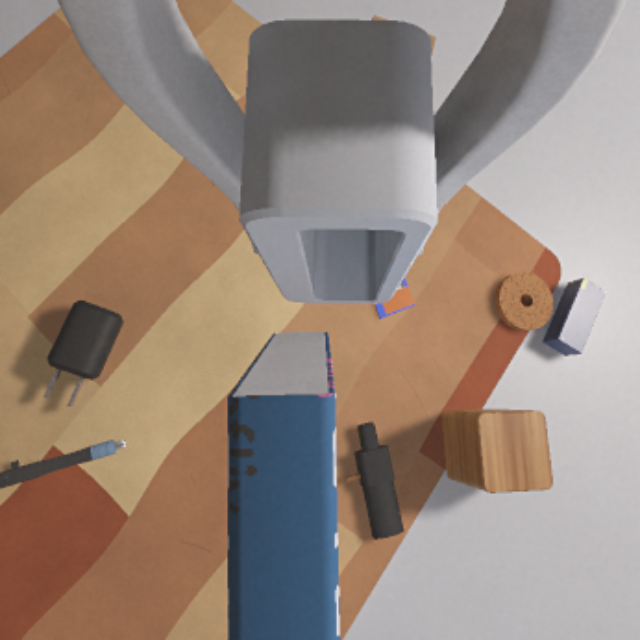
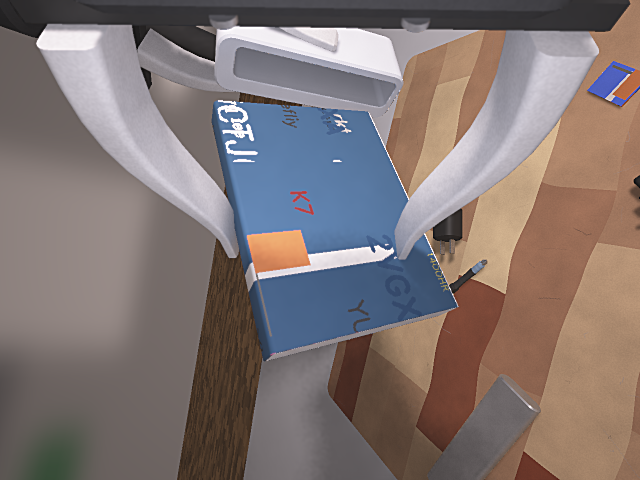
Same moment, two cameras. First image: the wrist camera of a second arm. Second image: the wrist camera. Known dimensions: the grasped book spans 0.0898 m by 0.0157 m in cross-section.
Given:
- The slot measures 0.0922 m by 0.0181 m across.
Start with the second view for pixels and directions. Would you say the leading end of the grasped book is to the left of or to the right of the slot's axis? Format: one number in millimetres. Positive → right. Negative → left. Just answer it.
-15
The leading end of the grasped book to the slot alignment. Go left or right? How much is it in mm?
15 mm right
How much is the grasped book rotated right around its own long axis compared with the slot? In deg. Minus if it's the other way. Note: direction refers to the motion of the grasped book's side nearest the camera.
1
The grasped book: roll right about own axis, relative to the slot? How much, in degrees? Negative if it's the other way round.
1
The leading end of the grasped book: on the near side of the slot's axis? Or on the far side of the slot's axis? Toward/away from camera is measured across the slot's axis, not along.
far side
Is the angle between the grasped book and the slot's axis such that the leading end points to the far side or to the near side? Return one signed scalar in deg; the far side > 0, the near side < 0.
-3
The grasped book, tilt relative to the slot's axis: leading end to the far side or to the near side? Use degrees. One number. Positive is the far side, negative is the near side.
-3
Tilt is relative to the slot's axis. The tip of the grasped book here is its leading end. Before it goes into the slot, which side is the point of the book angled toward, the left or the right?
It's angled toward the left.
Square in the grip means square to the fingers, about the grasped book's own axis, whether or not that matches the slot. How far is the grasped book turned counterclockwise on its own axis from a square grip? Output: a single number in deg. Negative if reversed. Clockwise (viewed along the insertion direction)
-20
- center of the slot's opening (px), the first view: (347, 276)
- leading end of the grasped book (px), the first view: (293, 353)
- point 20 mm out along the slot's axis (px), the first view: (346, 363)
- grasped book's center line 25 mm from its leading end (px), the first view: (295, 476)
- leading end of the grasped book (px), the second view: (295, 117)
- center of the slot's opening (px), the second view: (318, 81)
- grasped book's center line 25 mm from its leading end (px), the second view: (308, 152)
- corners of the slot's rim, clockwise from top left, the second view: (236, 46), (397, 84), (383, 108), (232, 77)
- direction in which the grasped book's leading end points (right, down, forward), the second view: [-0.28, -0.88, 0.39]
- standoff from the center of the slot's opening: 19 mm
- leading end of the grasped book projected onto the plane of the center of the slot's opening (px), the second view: (293, 93)
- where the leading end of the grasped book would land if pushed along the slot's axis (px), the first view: (296, 267)
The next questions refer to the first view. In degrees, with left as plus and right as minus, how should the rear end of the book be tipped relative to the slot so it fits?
+2°
